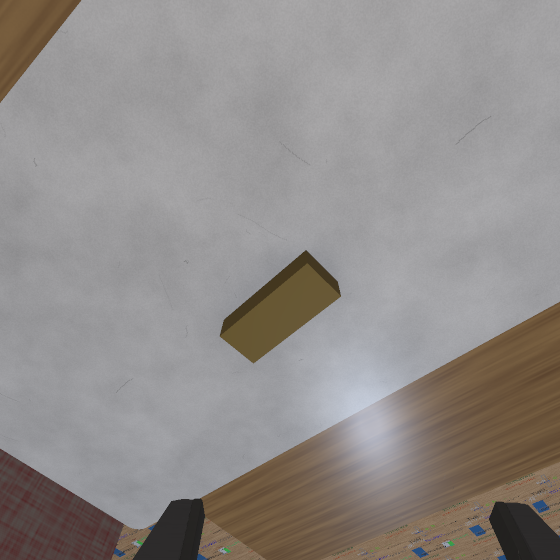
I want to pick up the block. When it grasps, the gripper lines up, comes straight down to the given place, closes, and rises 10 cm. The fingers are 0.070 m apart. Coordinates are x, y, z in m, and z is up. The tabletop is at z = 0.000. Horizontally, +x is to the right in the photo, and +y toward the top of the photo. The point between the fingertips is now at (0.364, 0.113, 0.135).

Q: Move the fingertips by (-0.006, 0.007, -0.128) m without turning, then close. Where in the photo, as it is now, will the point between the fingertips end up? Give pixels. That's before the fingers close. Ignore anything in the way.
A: (304, 260)

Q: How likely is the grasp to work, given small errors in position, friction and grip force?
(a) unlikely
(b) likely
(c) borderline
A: a

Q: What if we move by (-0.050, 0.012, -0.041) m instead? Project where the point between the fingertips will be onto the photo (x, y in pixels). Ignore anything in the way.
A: (179, 358)

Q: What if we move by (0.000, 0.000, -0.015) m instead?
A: (339, 454)

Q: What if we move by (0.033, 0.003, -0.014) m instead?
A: (463, 453)

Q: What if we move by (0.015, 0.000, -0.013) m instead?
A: (394, 463)

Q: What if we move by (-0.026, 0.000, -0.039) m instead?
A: (252, 392)
